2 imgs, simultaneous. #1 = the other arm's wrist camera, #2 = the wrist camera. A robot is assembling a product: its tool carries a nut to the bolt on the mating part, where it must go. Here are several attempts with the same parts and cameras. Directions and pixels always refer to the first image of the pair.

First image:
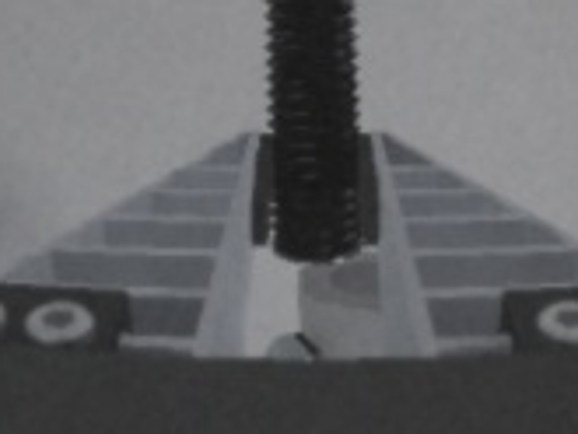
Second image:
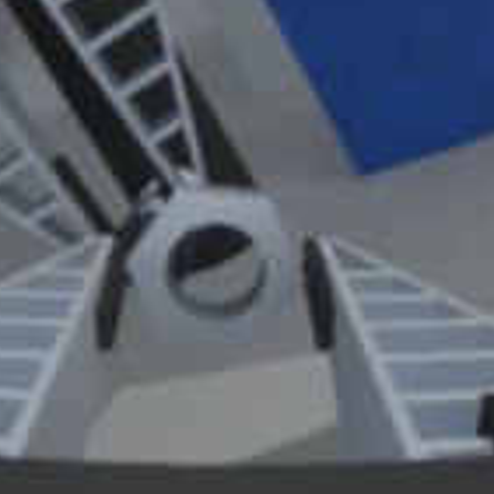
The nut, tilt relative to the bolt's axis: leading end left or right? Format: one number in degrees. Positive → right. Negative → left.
0

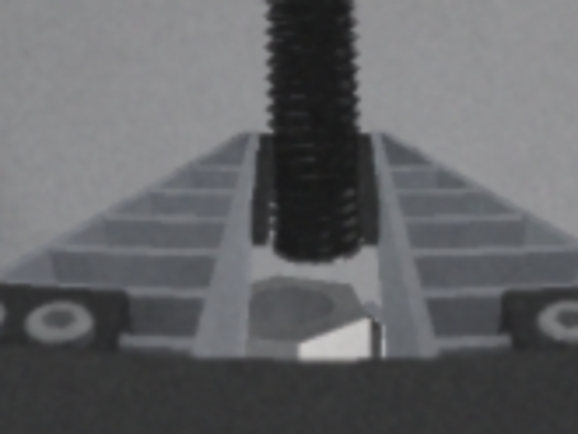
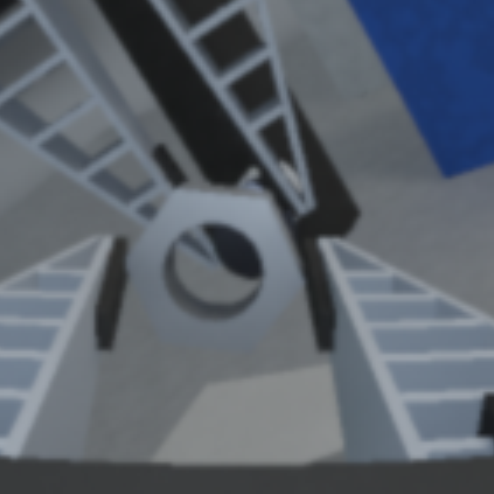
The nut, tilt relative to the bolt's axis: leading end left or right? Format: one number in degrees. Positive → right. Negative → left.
0
